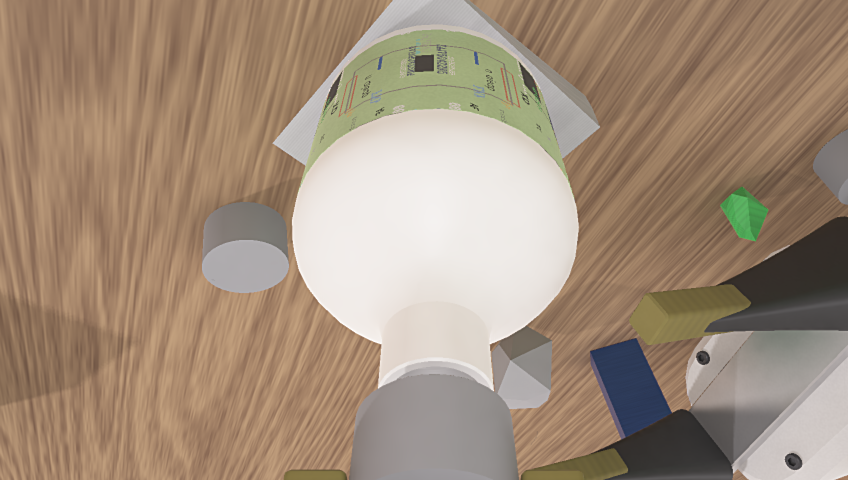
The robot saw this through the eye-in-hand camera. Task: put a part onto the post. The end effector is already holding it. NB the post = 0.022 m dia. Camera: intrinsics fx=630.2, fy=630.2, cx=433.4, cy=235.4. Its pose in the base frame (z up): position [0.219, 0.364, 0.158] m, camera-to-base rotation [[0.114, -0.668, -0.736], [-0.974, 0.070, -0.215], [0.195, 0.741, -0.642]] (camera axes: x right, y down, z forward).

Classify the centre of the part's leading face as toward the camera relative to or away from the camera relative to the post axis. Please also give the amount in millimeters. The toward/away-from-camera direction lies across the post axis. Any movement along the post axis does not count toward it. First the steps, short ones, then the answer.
Leading end at [433, 423], post at [435, 397]
Gap along the axis ≈ 6.2 mm
Pushed straight on, it lands at [433, 395]
Its miss has a component of 2.6 px toward the camera
Scale that way ≈ 3.29 px/mm
Offset = 2.6 / 3.29 = 0.8 mm
Answer: 0.8 mm toward

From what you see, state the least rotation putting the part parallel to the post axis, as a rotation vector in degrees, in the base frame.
[0, 0, 0]
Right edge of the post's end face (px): [491, 397]
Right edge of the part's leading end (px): [511, 423]
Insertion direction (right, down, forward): [0.00, -0.63, 0.78]
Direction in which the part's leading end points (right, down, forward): [0.00, -0.62, 0.78]
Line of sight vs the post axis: 53°
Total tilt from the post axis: 0°
